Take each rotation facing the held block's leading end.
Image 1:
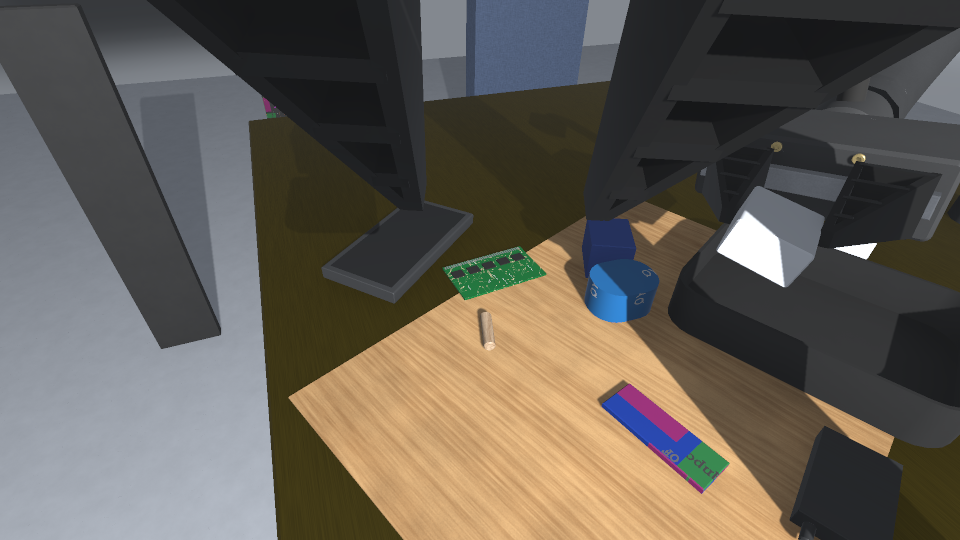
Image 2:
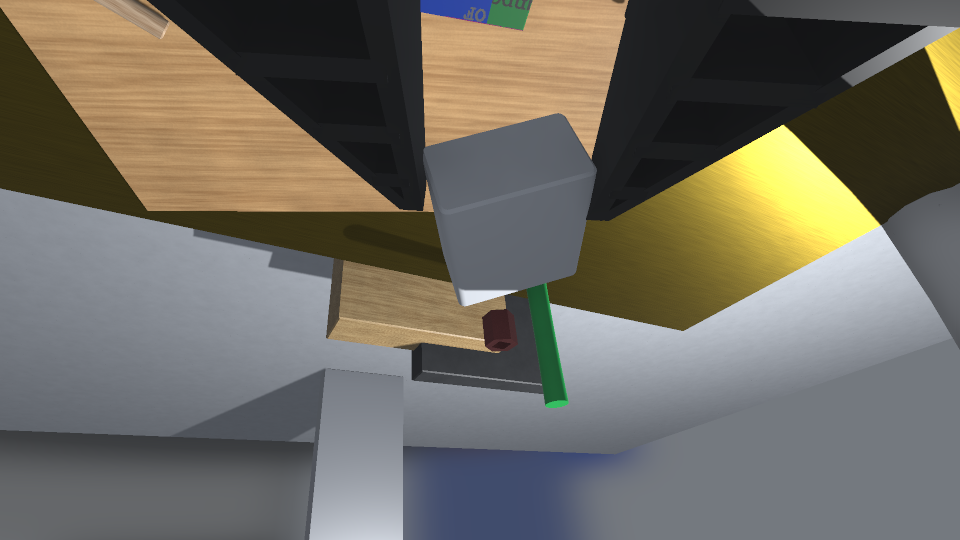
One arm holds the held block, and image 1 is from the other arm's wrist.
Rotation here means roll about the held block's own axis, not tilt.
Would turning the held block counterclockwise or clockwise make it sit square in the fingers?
Counterclockwise

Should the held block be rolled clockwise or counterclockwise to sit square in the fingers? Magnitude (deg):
Counterclockwise, 18.7°
